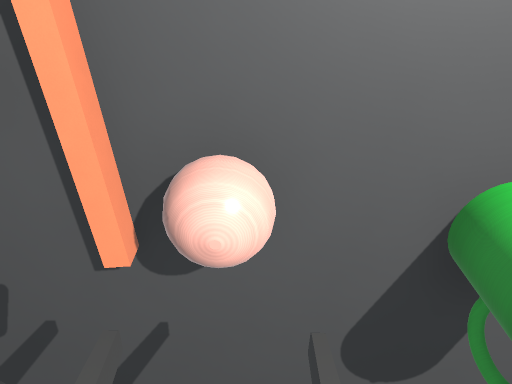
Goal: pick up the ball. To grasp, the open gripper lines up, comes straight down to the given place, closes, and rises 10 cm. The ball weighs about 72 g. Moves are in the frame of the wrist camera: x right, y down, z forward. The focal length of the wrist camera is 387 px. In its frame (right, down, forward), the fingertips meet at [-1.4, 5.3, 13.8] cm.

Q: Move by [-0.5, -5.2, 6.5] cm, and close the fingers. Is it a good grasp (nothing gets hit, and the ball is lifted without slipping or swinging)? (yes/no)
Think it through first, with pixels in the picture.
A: Open fingertips: [154, 192] and [281, 195]
Their height above the table: 3.4 cm
Way in: clear.
The fingers overlap it by 2.6 cm from their tips.
Width at the pads: 5.7 cm
Once gripped, the pads press on it about 15° from head-on.
Weight: about 72 g
Center of mass: [219, 210], 1.3 cm horizontally from the middle of where it's gripped
The pads can hold that.
Answer: yes

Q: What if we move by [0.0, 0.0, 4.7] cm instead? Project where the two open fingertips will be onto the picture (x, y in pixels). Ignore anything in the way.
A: [155, 301] and [295, 303]

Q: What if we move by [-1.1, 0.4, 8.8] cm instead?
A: [155, 288] and [270, 290]
